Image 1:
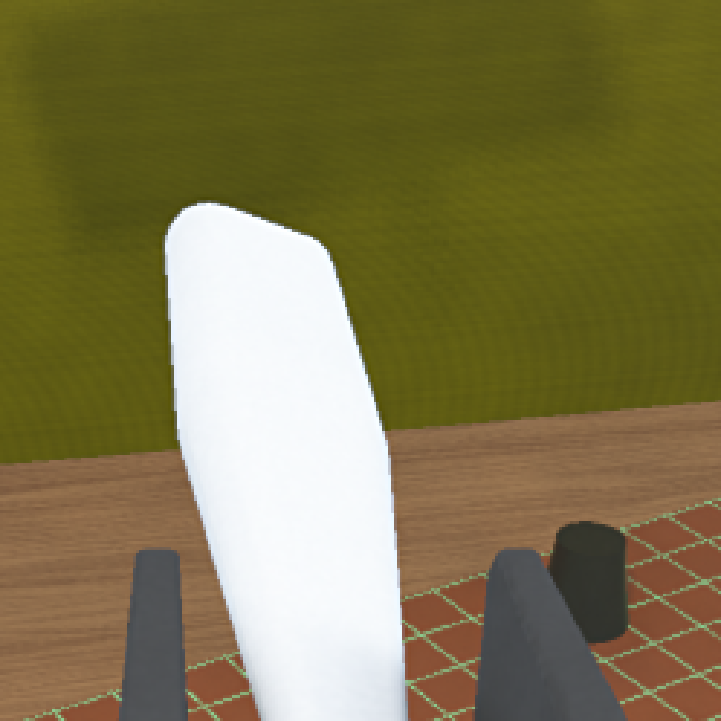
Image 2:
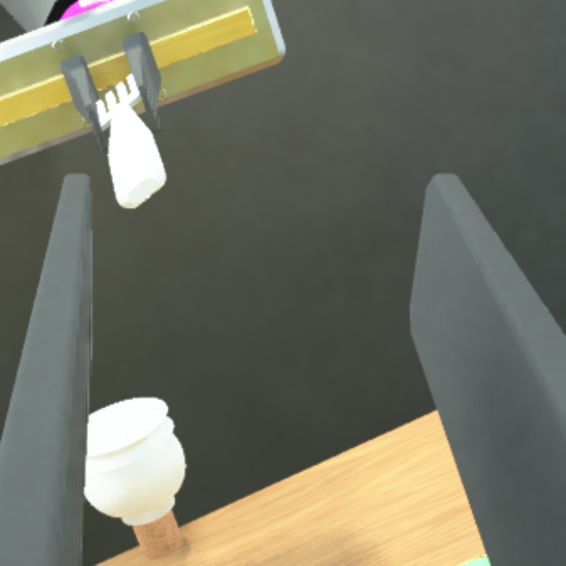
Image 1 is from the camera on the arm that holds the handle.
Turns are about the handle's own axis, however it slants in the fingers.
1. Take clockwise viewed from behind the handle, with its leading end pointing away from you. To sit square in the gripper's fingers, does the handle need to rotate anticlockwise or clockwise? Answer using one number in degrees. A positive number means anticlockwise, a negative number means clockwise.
+20.0

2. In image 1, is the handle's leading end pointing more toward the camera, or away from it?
away
